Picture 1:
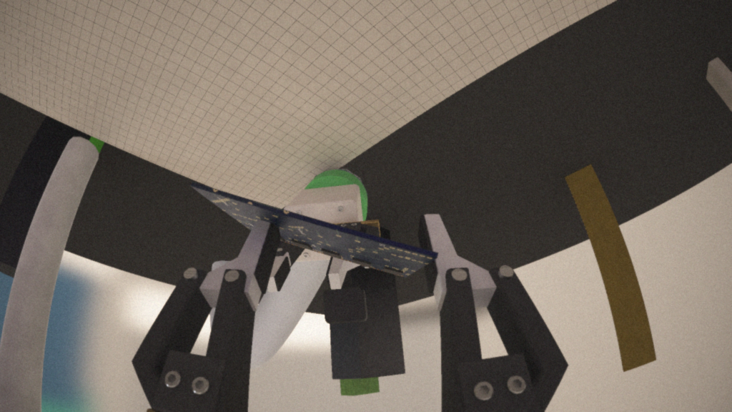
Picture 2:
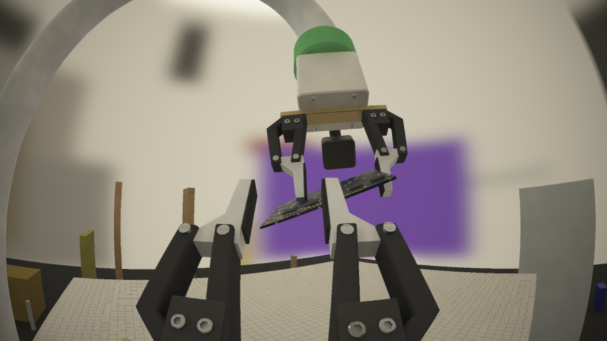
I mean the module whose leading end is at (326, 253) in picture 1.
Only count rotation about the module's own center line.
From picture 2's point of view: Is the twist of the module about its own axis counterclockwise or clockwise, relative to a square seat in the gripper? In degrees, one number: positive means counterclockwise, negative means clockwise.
16.7
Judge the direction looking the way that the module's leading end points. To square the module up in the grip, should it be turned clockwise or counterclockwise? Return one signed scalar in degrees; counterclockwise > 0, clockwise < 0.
16.7
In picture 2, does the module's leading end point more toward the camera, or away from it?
Toward
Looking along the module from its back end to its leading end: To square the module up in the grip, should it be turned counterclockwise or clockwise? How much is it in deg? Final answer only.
Counterclockwise, 16.7°
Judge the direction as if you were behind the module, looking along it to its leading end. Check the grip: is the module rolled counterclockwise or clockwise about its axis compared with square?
Clockwise
